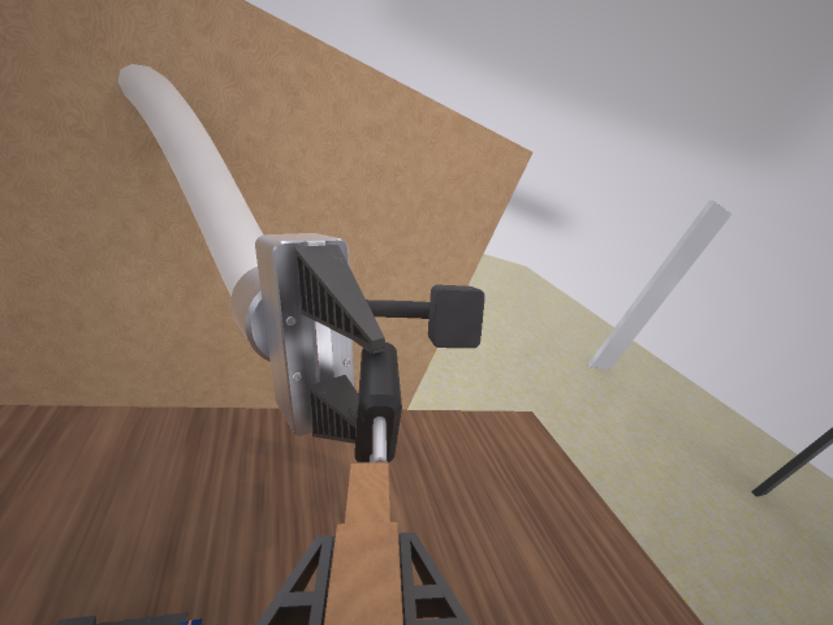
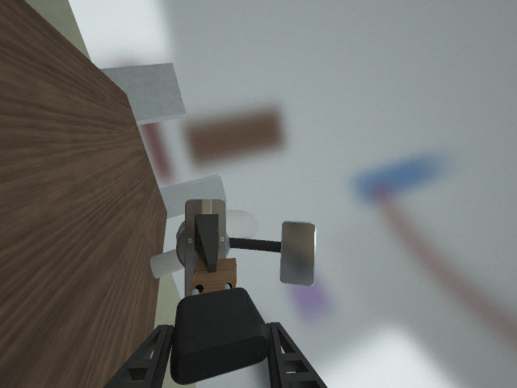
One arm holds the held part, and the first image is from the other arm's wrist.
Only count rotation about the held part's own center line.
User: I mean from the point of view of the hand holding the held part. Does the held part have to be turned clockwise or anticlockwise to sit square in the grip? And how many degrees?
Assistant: Clockwise, 5°
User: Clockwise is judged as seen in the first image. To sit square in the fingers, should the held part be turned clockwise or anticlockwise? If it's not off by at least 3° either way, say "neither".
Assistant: Anticlockwise
